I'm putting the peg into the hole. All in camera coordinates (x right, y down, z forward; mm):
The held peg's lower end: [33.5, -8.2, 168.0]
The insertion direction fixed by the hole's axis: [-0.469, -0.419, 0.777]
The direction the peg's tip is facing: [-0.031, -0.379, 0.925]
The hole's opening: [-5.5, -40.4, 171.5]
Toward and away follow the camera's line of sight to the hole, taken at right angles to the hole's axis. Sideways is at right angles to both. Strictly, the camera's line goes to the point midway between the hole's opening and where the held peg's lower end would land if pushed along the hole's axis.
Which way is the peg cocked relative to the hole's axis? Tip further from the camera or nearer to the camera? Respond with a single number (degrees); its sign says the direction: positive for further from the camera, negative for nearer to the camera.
25.4
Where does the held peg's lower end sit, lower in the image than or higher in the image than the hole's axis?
lower
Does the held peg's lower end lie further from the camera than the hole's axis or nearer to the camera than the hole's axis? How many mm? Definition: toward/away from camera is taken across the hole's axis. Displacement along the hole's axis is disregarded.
further, 36.4 mm
